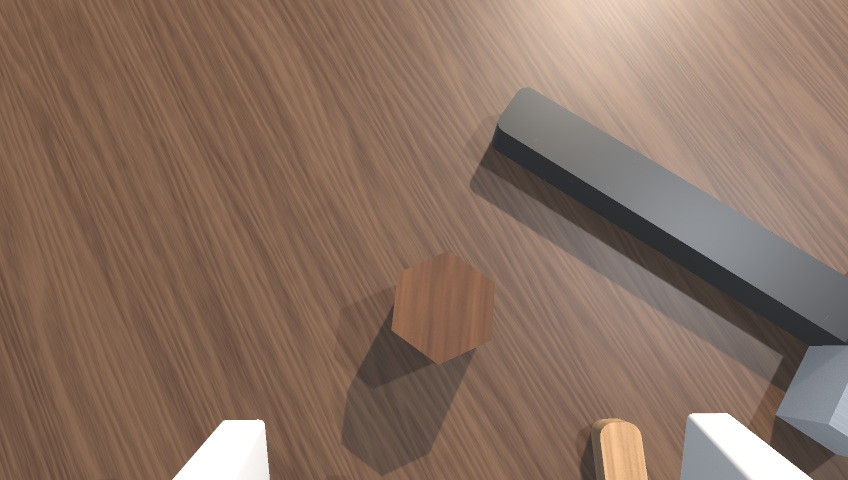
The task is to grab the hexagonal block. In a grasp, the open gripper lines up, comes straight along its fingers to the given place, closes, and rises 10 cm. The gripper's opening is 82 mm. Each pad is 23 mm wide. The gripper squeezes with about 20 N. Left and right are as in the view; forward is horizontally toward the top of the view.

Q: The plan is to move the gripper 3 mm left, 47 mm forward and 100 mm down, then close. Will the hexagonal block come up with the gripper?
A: Yes.

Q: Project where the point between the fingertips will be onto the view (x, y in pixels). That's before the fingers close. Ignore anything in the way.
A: (440, 292)

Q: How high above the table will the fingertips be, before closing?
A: 32 mm
